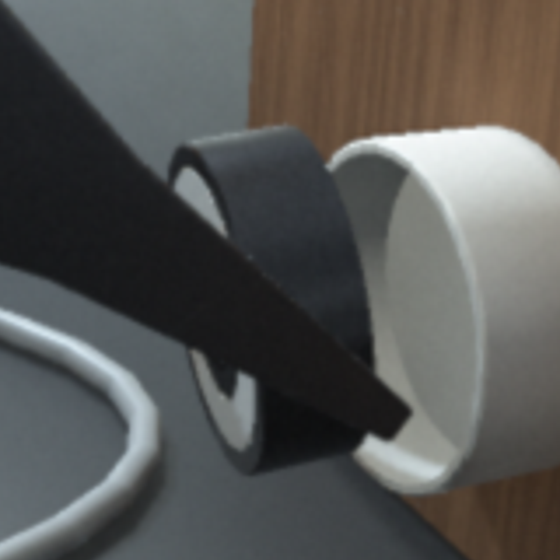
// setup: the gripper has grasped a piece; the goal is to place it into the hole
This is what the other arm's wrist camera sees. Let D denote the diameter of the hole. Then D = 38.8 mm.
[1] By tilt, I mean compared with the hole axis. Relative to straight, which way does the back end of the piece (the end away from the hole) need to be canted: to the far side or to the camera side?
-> Camera side
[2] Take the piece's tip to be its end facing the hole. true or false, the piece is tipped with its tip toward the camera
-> true
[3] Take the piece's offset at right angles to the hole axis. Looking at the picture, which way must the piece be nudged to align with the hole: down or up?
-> Down
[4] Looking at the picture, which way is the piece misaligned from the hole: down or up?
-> Up
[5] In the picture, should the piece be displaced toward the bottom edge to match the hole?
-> Yes
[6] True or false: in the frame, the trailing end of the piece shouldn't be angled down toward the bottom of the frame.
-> True
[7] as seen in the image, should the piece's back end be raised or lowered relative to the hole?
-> it should be raised.
